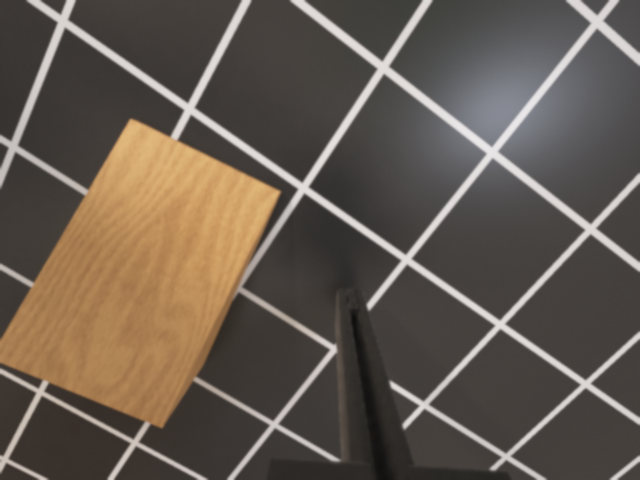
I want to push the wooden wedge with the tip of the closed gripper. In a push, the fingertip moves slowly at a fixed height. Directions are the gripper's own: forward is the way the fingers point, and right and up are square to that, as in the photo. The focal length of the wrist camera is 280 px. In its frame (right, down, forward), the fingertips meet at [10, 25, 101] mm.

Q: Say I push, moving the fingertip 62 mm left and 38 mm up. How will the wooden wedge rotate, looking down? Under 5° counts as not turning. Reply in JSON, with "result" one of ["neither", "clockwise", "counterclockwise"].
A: {"result": "counterclockwise"}
